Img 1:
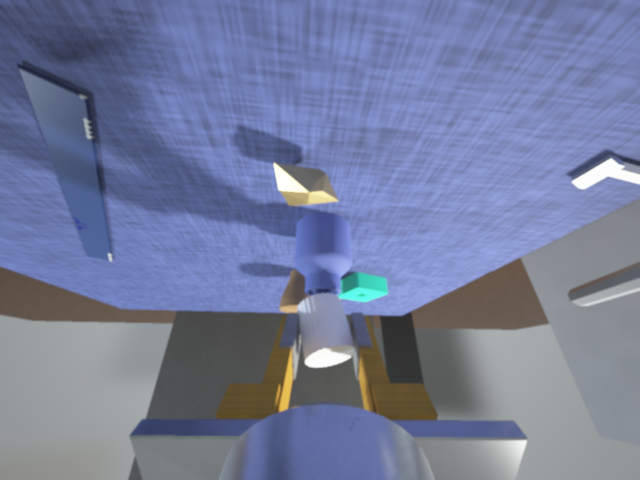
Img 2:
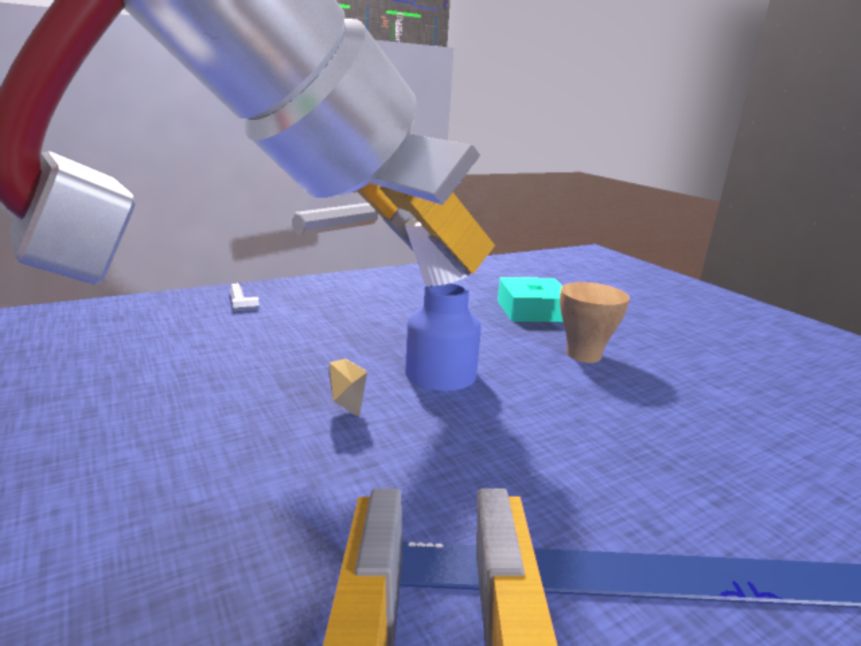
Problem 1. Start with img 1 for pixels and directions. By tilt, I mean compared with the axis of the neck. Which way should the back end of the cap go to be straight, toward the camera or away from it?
Away from the camera, by 17°.
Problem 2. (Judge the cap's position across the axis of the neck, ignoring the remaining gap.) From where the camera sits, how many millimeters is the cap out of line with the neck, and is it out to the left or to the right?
2.3 mm, to the left
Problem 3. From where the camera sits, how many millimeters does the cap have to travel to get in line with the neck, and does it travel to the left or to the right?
2.3 mm, to the right
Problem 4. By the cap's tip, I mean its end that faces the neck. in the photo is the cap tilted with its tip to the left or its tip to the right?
left
